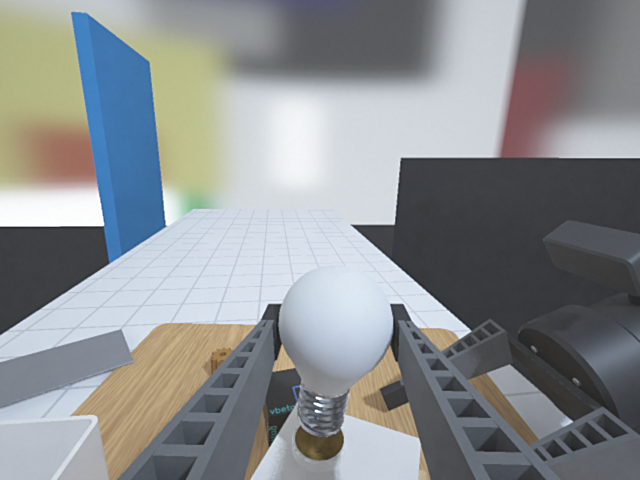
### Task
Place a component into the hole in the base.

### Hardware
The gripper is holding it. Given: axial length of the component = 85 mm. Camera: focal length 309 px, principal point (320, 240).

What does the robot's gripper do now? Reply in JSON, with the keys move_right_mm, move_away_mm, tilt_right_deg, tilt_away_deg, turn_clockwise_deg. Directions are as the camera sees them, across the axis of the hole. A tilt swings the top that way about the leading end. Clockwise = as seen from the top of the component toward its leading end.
{"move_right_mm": 0.0, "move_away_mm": -0.2, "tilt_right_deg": -6, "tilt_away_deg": 2, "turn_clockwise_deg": 0}
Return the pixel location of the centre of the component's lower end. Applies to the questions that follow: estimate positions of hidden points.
(320, 416)
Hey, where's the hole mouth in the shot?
(319, 437)
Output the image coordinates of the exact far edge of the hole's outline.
(320, 417)
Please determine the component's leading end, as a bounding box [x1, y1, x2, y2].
[298, 399, 342, 436]
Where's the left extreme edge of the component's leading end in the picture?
(298, 413)
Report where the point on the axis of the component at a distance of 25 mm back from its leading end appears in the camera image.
(326, 378)
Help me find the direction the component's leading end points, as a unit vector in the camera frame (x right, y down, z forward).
[-0.12, 0.95, 0.28]
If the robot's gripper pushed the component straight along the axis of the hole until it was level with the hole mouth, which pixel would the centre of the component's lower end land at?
(319, 437)
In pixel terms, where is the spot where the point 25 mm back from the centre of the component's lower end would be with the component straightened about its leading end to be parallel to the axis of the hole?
(321, 376)
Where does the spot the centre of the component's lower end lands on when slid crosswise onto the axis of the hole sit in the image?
(320, 416)
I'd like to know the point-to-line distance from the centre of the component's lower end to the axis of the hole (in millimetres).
0.2
